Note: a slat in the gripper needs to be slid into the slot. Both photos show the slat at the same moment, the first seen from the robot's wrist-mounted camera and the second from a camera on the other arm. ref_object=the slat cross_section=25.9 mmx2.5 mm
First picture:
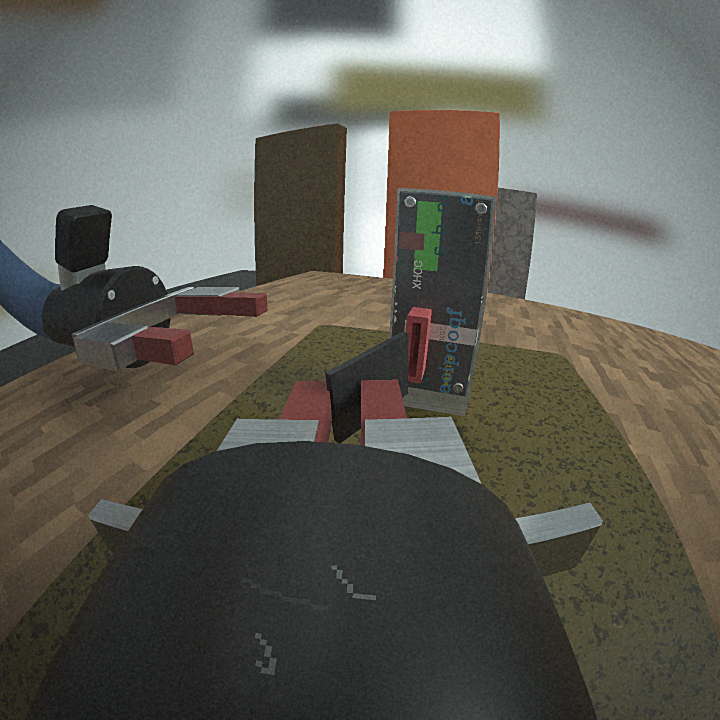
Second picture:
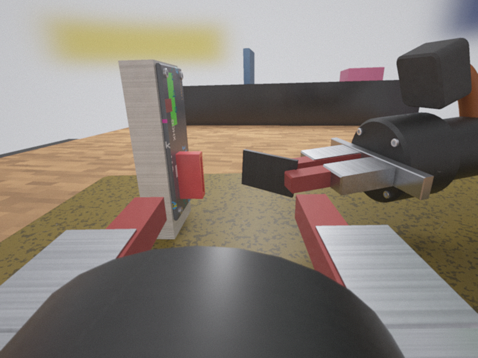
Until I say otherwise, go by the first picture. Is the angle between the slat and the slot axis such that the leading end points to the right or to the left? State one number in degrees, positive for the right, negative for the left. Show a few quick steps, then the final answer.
Leading end at [405, 363]
30 mm back along its center line: [351, 398]
If it were straight, that would be at [388, 402]
The difference has a component of 36.6 px to the left
At about 3.19 px/mm, that's 36.6 / 3.19 = 11.5 mm
Its rear end leans asin(11.5 / 30) = 23° that way, so its leading end points to the right
Answer: 23
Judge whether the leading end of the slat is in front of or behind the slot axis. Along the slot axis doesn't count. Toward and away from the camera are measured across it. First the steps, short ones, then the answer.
The first picture: leading end at [405, 363], slot at [414, 350]
The second picture: leading end at [242, 166], slot at [202, 175]
Let g be the gap along the axis, d the offset away from the first picture's camera, and s the offset to the right in the first picture
s ≈ -1.2 mm
In the first picture it looks 5.8 mm out along the axis: 0.39 g + 0.92 d + 0.01 s = 5.8
In the second picture it looks 28.4 mm out along the axis: 0.98 g + 0.01 d + 0.22 s = 28.4
Solving: g = 29.3 mm, d = -6.1 mm
Answer: In front
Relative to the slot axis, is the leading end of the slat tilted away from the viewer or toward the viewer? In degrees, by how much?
Toward, 13 degrees
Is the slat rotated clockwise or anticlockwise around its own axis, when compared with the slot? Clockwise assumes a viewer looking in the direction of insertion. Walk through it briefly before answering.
Across its leading end, its midline runs from [405, 332] to [405, 392]
Matched to the slot, that would run from [407, 332] to [404, 391]
So it's rolled about 4° anticlockwise
Answer: Anticlockwise
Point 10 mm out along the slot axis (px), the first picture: [411, 358]
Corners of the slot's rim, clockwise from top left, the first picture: [412, 322], [421, 323], [415, 377], [407, 375]
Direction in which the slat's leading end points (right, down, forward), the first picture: [0.67, -0.37, 0.64]
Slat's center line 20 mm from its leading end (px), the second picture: [268, 173]
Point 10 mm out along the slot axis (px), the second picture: [216, 175]
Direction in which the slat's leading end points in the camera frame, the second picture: [-0.87, -0.23, 0.43]
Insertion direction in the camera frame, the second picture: [-1.00, 0.00, 0.07]
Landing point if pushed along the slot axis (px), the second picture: [201, 167]
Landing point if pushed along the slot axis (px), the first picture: [416, 338]
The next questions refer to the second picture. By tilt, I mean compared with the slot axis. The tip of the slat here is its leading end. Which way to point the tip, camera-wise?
Toward the camera.
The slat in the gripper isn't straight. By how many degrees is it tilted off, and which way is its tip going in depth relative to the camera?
23°, tip away from the camera
